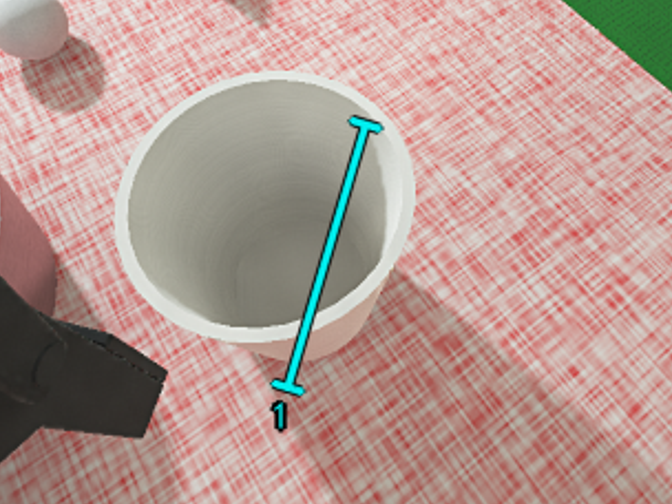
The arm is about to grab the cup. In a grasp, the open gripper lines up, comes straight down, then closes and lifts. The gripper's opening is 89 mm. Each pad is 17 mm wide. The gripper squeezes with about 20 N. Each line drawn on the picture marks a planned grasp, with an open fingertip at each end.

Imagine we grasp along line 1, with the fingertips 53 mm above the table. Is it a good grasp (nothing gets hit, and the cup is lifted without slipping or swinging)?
Yes
